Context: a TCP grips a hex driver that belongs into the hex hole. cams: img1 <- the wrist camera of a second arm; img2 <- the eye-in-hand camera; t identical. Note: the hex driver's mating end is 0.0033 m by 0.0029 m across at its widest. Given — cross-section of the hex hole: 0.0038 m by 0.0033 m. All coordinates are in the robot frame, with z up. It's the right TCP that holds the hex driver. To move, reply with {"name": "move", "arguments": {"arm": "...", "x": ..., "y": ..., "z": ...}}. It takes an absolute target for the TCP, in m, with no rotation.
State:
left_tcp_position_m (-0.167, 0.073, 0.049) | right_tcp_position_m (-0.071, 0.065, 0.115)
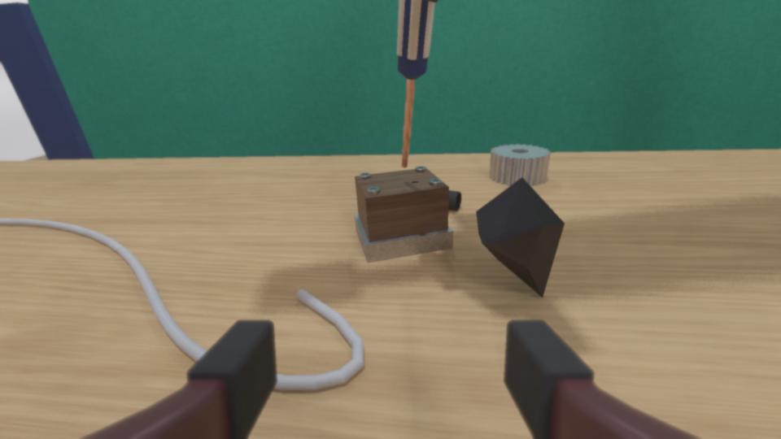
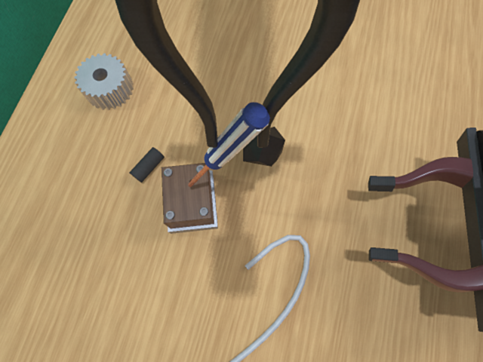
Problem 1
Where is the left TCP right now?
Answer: (-0.167, 0.073, 0.049)
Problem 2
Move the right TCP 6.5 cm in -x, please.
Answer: {"name": "move", "arguments": {"arm": "right", "x": -0.136, "y": 0.065, "z": 0.115}}
